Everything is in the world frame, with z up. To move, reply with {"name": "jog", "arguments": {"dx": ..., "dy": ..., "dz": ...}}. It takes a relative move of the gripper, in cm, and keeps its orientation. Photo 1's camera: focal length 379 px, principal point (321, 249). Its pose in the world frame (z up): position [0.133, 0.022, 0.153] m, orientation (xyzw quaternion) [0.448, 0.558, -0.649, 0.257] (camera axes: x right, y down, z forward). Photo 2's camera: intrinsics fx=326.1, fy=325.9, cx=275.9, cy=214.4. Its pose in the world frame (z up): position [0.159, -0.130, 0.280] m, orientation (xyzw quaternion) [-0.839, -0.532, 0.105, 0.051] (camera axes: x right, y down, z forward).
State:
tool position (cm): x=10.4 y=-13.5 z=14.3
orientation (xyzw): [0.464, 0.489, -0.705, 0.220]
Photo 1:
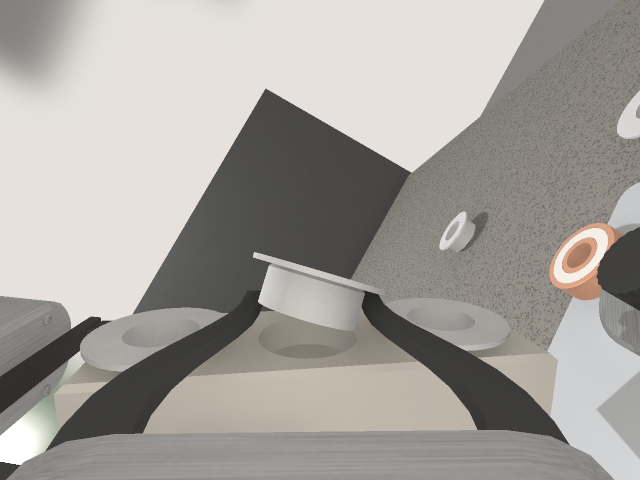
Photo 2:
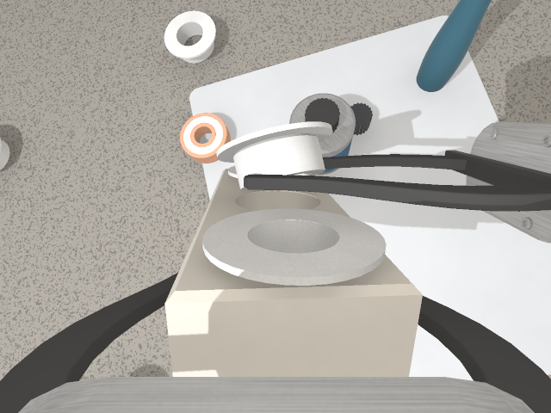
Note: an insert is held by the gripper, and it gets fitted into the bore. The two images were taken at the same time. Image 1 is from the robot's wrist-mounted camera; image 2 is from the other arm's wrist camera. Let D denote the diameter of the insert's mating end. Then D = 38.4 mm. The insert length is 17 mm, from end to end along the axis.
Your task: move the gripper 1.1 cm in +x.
{"name": "jog", "arguments": {"dx": 1.1, "dy": 0.0, "dz": 0.0}}
